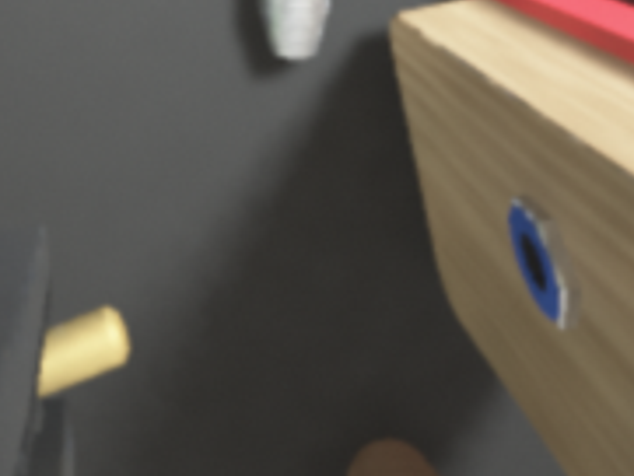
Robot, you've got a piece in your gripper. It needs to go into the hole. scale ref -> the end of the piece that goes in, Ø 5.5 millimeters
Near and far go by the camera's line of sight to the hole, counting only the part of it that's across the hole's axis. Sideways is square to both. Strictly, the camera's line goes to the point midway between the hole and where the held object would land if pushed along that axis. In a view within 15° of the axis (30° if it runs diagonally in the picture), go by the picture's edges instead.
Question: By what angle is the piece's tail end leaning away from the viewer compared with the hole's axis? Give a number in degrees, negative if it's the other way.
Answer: 5.2

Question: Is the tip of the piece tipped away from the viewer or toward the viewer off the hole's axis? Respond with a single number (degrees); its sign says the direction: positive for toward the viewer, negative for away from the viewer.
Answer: 5.2

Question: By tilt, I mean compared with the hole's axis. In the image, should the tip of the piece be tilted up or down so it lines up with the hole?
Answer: down

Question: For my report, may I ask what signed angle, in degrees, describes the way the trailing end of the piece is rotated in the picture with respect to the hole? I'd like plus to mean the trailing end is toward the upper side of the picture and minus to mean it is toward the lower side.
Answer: -9.0°

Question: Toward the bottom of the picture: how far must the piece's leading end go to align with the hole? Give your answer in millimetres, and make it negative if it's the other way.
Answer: 1

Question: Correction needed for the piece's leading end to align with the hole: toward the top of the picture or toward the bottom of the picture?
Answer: Down
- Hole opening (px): (533, 261)
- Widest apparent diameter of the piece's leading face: 42 px
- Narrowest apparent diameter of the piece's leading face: 7 px
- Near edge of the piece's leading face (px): (118, 332)
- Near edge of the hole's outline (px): (541, 260)
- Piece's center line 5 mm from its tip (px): (76, 349)
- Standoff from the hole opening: 42 mm
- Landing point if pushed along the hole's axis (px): (529, 246)
